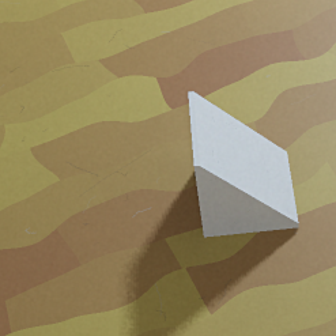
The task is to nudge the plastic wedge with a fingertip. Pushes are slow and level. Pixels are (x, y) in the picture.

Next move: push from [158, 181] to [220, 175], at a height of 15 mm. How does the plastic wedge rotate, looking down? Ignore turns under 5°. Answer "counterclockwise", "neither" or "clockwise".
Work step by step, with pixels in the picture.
In the picture, it goes mostly right.
The center of mass is at [231, 173].
The push's line passes through the center of mass.
Pushing right, through the center of mass, slides it with almost no turn.
Answer: neither
